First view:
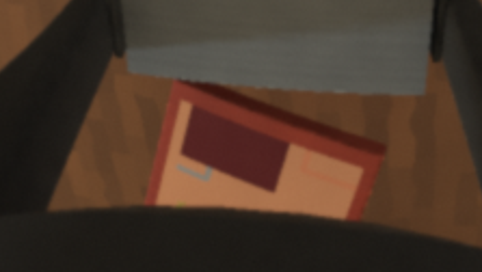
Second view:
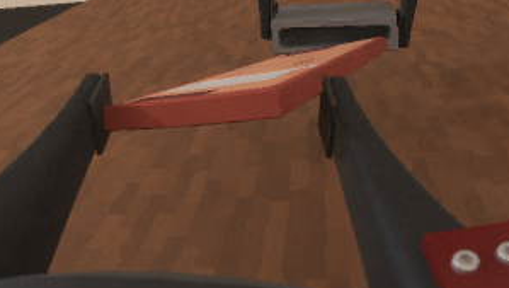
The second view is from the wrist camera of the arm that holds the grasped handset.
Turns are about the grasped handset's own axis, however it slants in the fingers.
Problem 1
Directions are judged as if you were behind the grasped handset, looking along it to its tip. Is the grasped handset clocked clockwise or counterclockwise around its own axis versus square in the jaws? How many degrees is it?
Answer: counterclockwise, 12.1°
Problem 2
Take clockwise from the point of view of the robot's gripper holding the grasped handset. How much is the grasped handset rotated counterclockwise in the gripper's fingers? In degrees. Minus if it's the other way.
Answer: 12.1
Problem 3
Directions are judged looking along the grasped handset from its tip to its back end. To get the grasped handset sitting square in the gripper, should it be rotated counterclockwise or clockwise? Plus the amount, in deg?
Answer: counterclockwise, 12.1°
